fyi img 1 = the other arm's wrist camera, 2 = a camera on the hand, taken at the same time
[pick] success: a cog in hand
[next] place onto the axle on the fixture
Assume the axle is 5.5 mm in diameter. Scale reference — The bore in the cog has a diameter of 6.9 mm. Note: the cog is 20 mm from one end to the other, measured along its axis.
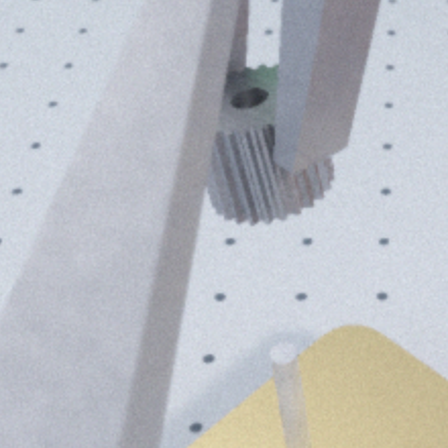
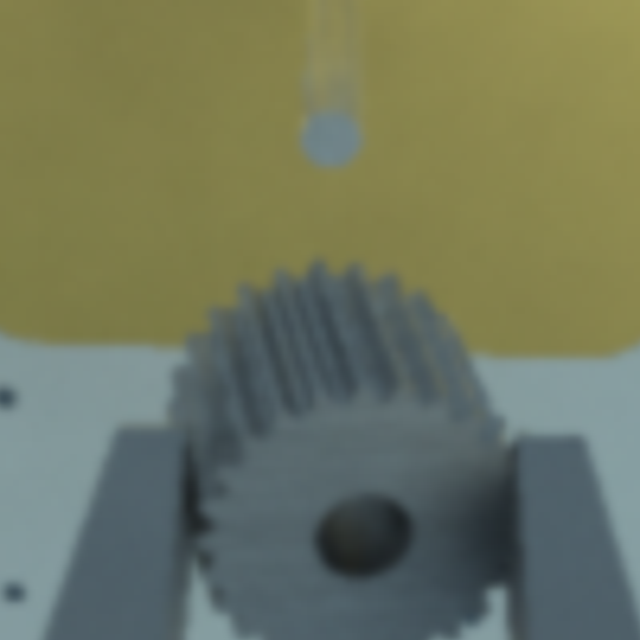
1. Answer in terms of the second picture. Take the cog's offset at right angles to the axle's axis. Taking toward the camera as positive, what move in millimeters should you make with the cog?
3.8 mm
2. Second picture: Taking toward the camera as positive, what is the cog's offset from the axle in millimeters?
-3.8 mm
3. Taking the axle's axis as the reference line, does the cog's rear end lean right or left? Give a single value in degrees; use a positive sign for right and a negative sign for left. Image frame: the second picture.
+10
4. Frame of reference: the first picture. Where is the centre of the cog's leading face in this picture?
[273, 186]
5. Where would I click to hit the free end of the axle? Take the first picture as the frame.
[283, 353]
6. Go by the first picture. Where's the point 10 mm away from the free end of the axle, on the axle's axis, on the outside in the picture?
[278, 320]
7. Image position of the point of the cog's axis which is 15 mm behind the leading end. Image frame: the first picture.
[255, 119]
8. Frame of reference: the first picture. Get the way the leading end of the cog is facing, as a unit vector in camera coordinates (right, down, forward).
[0.15, 0.87, 0.47]
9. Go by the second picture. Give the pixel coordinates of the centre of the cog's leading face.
[320, 401]
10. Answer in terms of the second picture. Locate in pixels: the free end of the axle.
[330, 139]
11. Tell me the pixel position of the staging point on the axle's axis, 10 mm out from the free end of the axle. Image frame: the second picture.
[328, 181]
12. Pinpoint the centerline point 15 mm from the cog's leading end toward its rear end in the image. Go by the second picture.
[353, 502]
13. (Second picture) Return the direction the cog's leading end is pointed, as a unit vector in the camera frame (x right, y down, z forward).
[-0.18, -0.56, 0.81]
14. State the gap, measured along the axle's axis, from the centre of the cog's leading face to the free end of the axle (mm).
43.9 mm
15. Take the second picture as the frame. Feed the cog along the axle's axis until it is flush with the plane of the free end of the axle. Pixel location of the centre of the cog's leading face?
[329, 178]
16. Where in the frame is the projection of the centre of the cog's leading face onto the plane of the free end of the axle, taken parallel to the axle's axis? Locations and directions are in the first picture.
[297, 341]
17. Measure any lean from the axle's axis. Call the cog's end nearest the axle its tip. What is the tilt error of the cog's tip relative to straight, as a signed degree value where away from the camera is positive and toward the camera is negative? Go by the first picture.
-9°
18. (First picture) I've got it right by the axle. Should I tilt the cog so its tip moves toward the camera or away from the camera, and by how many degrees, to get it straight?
Tip away from the camera, 9°
